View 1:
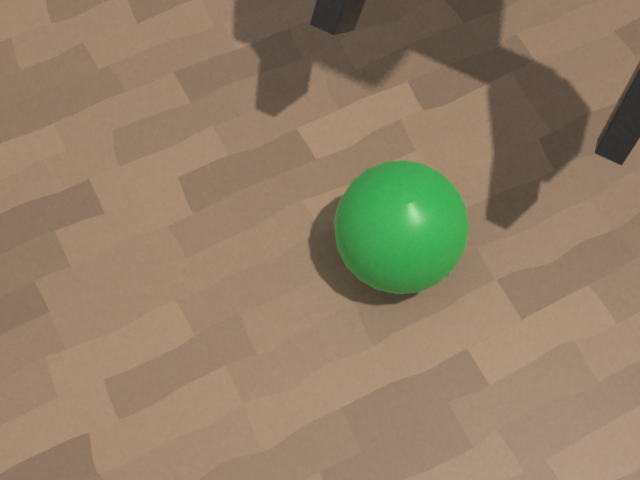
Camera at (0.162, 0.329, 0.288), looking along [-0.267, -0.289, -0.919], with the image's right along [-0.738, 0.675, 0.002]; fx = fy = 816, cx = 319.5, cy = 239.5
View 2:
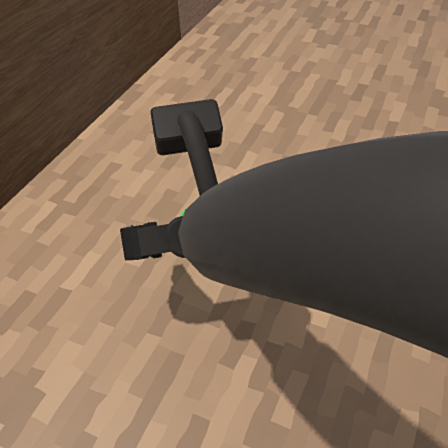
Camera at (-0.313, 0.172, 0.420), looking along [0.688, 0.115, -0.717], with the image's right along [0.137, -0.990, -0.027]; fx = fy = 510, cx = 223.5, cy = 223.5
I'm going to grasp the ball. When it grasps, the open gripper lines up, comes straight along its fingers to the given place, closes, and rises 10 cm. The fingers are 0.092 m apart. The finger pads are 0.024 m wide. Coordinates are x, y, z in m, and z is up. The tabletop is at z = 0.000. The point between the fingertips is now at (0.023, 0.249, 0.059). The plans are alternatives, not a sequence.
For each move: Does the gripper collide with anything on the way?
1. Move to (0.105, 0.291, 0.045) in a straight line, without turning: No.
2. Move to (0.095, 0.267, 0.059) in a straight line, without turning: No.
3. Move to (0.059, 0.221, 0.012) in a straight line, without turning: Yes.
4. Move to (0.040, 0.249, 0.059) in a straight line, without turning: No.
